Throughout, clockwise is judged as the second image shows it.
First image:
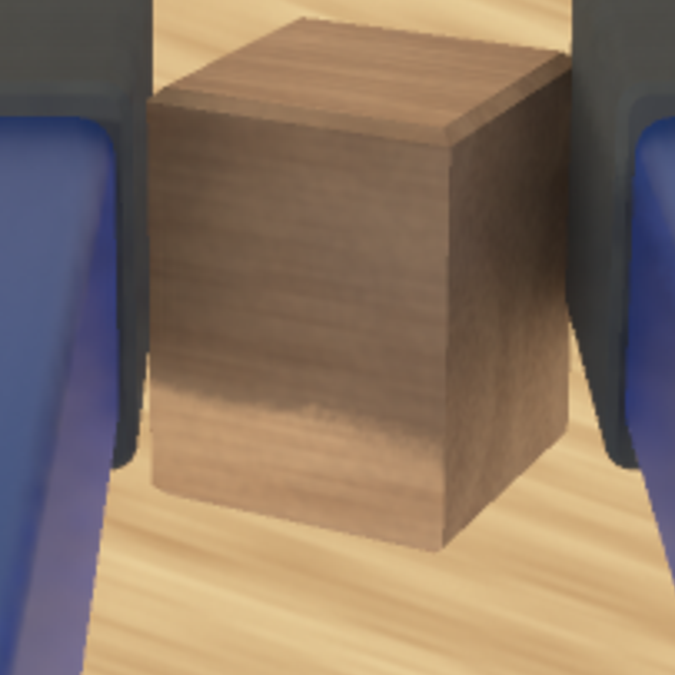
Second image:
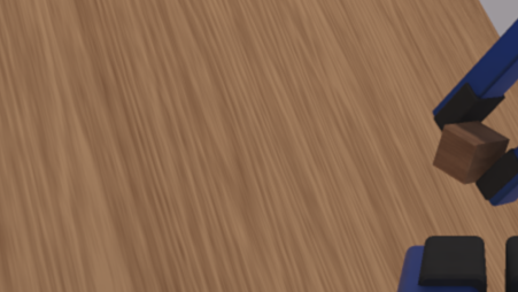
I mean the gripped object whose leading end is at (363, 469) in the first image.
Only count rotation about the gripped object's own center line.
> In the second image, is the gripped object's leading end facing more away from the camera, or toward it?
Toward

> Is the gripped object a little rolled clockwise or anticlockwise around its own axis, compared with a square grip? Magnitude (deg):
27 degrees anticlockwise
